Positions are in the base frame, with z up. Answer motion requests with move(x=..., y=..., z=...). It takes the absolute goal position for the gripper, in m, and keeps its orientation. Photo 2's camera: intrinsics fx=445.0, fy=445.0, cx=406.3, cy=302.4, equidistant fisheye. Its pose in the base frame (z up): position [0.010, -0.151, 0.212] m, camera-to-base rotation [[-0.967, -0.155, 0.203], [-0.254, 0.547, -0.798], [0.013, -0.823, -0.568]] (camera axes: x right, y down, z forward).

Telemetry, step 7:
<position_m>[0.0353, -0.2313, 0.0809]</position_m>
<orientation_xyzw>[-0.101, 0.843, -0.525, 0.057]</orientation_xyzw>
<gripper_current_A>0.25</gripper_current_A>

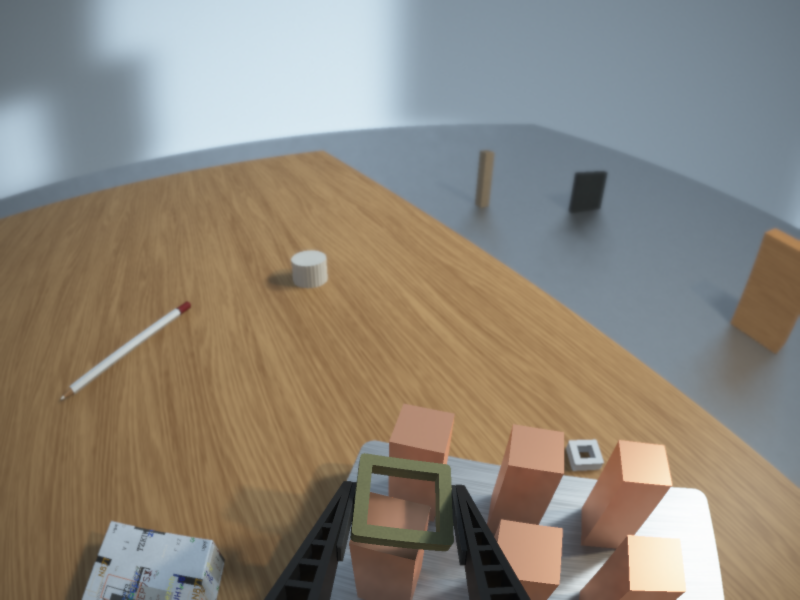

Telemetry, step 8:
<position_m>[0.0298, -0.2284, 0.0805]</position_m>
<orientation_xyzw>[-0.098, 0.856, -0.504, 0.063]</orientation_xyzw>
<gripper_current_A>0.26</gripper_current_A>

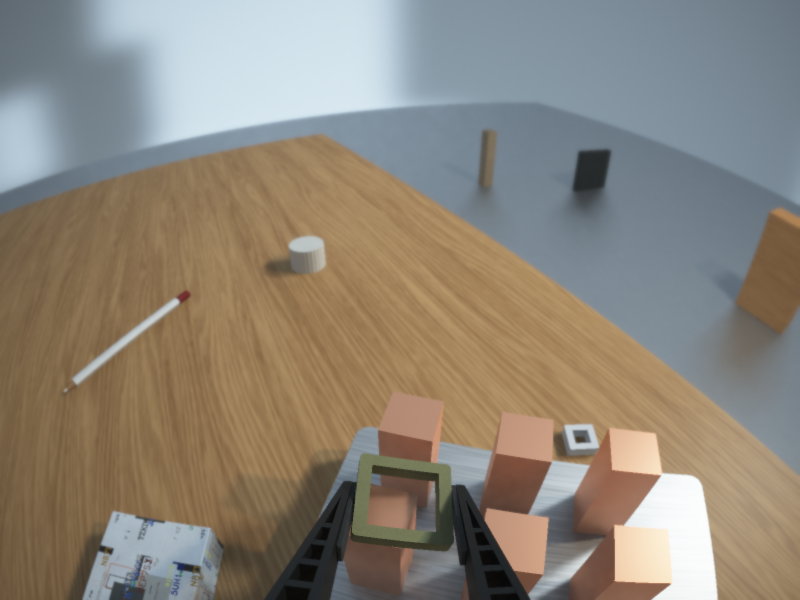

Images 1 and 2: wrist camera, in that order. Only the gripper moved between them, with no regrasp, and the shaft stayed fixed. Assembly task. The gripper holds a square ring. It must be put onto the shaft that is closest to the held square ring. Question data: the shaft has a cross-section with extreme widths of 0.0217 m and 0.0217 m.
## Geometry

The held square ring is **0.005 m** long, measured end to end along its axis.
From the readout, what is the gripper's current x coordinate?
0.0298 m
